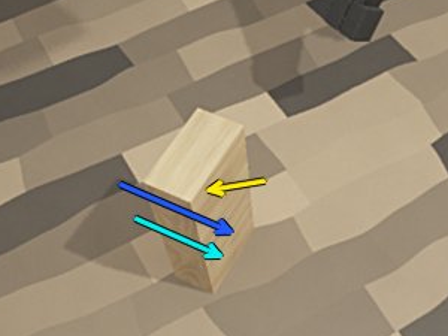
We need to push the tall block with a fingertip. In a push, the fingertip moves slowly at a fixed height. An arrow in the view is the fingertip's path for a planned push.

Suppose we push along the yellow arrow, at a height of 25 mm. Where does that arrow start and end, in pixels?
From [263, 181] to [209, 190]

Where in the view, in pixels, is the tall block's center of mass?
[206, 208]

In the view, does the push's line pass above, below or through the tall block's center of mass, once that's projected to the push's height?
Above it

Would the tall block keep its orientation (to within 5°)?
No
